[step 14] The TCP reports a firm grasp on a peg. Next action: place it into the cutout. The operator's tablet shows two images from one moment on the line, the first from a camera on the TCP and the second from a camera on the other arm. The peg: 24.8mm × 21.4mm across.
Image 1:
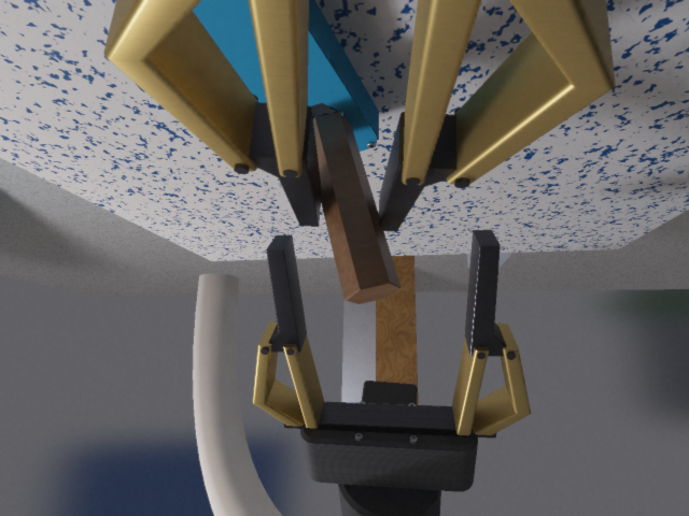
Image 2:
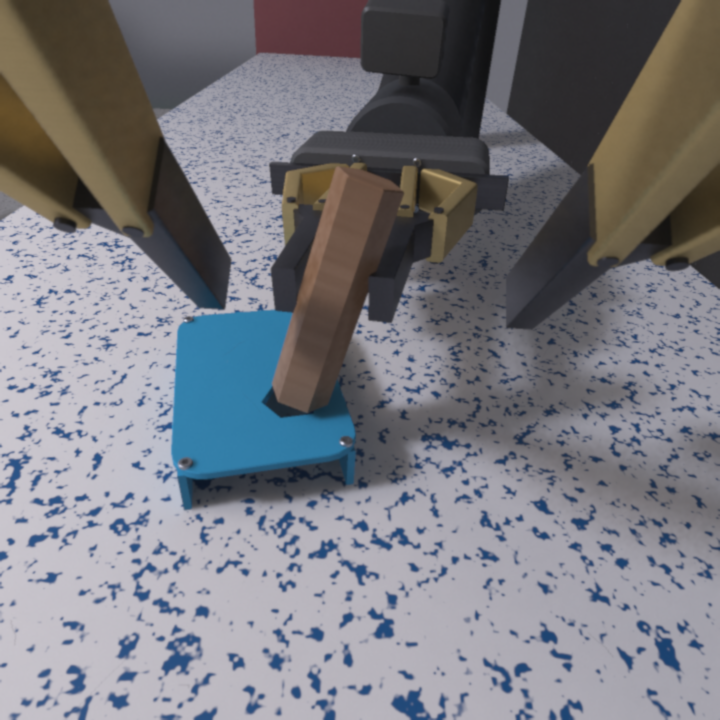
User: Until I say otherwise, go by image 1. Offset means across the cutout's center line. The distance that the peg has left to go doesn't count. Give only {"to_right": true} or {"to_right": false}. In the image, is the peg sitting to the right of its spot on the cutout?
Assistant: {"to_right": true}

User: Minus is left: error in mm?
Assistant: 3.7 mm

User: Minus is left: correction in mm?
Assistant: -3.7 mm

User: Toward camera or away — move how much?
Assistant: 1.9 mm toward the camera.

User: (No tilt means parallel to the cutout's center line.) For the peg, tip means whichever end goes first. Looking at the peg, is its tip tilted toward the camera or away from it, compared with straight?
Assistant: away

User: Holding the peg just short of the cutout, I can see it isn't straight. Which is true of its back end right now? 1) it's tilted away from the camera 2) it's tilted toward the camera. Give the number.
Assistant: 2

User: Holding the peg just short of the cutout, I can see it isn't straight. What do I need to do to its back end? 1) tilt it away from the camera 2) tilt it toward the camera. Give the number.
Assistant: 1

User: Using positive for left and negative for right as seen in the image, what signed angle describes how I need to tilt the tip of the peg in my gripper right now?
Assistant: -14°
